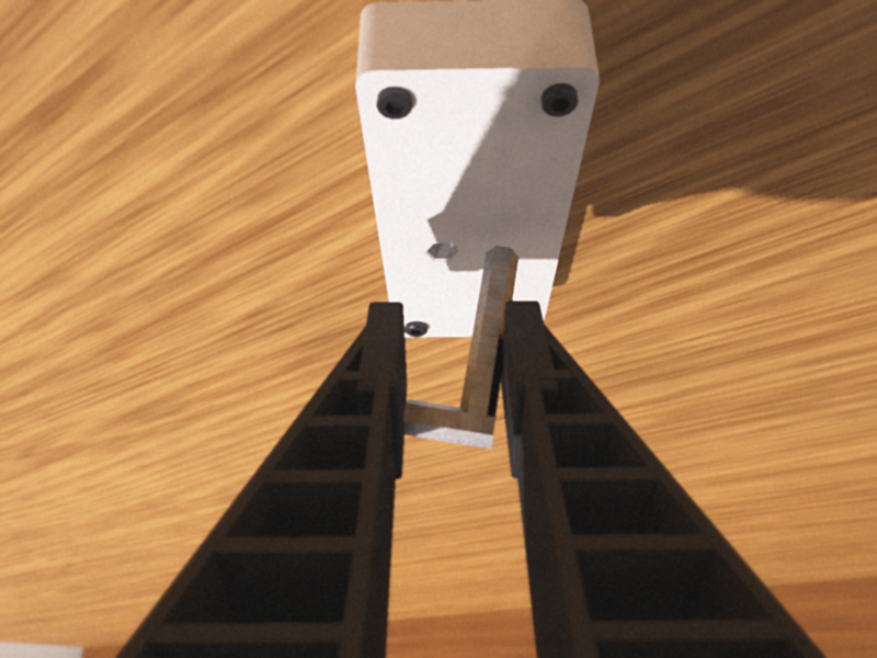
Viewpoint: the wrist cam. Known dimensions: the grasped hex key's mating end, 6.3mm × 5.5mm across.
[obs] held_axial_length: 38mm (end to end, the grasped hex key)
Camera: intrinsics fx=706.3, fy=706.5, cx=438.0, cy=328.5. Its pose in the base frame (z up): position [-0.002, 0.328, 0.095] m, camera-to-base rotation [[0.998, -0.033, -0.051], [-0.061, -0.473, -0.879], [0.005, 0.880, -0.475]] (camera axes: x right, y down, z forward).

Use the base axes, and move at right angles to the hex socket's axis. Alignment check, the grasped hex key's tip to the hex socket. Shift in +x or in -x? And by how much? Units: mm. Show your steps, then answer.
Move right ≈ -11.5 mm, along [1.00, 0.00, 0.00]
Move away from the camera ≈ 5.5 mm, along [0.00, -1.00, 0.00]
x: -11.5 × 1.0 + 5.5 × 0.0 = -11.5 mm
Answer: 11.5 mm -x

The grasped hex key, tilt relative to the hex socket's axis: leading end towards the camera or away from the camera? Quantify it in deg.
4° towards

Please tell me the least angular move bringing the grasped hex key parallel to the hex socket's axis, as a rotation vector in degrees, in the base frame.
[-4, 10, 0]

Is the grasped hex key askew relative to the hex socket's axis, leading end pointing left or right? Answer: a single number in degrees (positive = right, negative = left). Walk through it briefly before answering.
Leading end at [502, 253]
30 mm back along its center line: [479, 403]
If it were straight, that would be at [511, 400]
The difference has a component of 32.0 px left
At about 5.89 px/mm, that's 32.0 / 5.89 = 5.4 mm
Its rear end leans asin(5.4 / 30) = 10° that way, so its leading end points right
Answer: 10

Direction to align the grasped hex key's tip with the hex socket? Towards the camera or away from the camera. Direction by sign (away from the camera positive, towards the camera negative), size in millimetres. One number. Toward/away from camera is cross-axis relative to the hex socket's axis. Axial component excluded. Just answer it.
5.5

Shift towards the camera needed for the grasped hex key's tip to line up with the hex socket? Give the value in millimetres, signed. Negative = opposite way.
-5.5

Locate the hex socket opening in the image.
[443, 252]

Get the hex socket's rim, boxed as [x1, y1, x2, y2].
[427, 244, 458, 260]

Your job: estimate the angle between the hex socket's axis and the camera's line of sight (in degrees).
56

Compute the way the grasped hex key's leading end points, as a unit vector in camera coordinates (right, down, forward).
[0.17, -0.90, 0.40]

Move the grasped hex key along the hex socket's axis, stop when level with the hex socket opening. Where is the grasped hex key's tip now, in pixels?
[501, 233]

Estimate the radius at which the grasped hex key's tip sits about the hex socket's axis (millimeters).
12.8
